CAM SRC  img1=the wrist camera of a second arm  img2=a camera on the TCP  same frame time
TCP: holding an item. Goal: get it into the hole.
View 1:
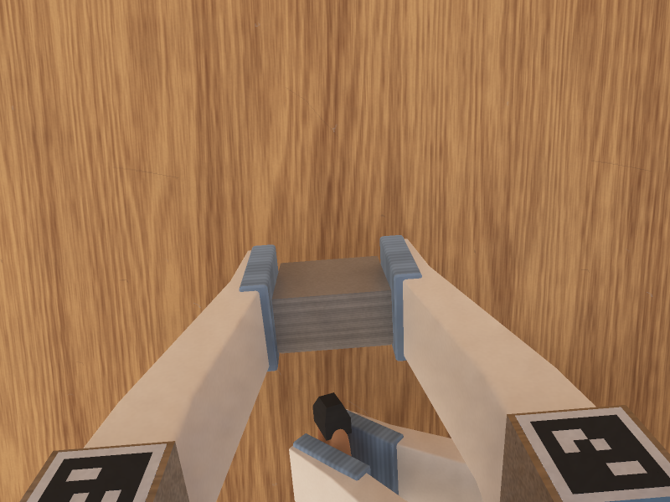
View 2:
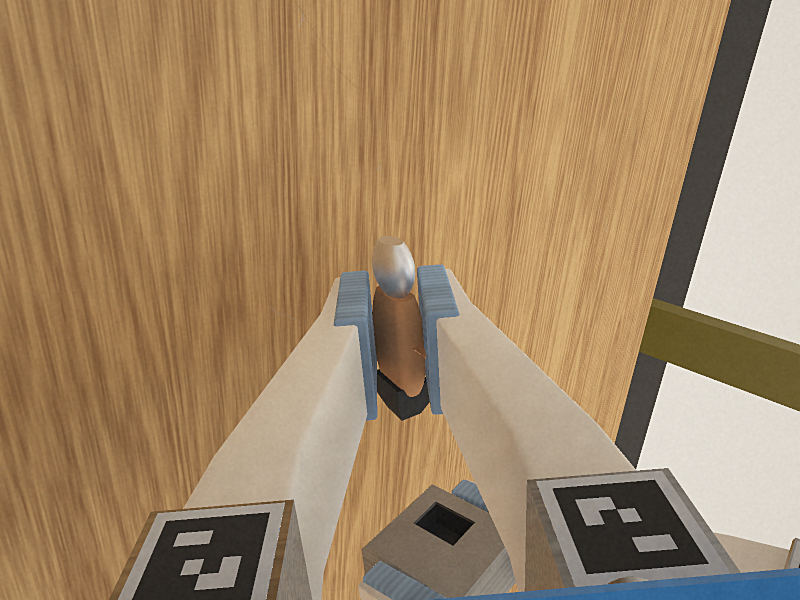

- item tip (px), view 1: (330, 399)
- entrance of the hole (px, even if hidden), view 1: (319, 323)
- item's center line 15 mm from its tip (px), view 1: (333, 437)
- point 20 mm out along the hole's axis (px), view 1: (324, 381)
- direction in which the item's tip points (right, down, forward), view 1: [-0.07, -0.96, -0.27]
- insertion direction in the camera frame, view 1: [-0.07, -0.96, -0.28]
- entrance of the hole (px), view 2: (444, 522)
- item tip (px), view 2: (403, 410)
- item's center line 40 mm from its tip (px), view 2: (393, 267)
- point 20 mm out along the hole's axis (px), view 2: (440, 464)
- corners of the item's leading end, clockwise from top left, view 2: (387, 407), (405, 400), (420, 413), (401, 421)
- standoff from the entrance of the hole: 33.5 mm
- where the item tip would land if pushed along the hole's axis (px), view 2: (412, 509)
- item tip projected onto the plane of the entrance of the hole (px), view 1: (322, 309)
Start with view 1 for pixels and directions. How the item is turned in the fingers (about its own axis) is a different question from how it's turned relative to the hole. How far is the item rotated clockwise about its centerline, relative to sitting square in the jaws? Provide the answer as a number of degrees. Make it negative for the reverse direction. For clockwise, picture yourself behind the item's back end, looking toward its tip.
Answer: -28
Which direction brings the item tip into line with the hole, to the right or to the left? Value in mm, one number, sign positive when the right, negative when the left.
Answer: -1.4
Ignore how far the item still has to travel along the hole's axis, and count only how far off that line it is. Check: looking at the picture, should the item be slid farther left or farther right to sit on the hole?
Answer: Farther left
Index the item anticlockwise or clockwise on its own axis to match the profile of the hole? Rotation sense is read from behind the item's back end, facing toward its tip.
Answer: anticlockwise
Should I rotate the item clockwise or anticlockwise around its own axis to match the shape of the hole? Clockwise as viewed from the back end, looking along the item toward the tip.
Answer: anticlockwise
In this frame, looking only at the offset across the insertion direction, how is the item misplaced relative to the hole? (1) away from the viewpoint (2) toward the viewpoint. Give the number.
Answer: 1
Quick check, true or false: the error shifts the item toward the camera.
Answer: False
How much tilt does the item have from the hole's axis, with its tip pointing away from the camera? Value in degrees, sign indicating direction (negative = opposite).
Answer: 0
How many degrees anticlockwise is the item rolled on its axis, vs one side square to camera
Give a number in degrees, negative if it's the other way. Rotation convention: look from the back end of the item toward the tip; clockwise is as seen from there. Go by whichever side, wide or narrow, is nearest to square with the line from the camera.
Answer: -18
